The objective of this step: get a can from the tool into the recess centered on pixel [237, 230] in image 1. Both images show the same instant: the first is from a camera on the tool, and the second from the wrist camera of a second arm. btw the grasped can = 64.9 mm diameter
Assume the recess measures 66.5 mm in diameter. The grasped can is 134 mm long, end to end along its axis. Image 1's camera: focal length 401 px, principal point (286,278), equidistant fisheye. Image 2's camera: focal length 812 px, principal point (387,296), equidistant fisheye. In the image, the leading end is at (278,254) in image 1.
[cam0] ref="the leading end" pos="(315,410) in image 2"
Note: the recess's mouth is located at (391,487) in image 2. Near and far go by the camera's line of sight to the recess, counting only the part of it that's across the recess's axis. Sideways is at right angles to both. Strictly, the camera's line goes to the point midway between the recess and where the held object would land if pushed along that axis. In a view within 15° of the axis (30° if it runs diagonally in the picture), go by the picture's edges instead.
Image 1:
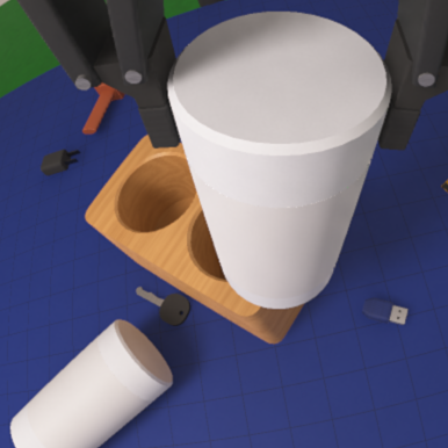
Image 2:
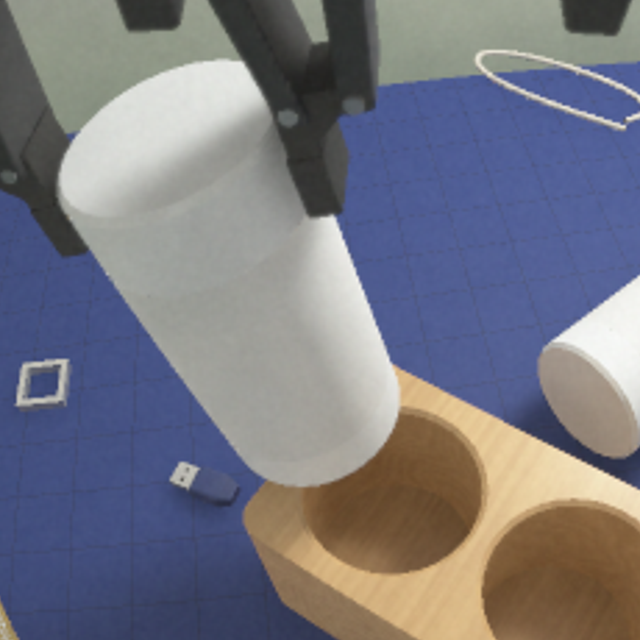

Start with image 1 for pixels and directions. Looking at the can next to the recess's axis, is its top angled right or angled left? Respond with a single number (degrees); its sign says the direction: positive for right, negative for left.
+9
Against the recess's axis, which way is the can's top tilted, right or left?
Right
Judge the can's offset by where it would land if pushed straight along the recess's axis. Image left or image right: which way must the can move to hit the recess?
Image left
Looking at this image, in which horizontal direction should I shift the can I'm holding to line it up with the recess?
To the left.
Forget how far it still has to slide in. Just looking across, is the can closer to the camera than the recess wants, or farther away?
closer
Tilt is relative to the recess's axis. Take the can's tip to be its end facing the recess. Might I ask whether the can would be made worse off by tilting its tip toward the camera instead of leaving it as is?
No
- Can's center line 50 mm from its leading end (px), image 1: (278,210)
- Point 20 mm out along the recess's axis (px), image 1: (228,214)
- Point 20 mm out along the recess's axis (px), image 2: (389,461)
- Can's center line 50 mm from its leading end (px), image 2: (270,329)
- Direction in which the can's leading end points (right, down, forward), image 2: [0.22, 0.63, 0.74]
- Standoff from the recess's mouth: 12.5 mm
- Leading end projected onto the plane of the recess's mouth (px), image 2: (319,427)
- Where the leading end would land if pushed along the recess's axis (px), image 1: (281,263)
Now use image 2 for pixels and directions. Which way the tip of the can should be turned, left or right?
It should be turned to the left.
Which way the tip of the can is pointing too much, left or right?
It points too much to the right.
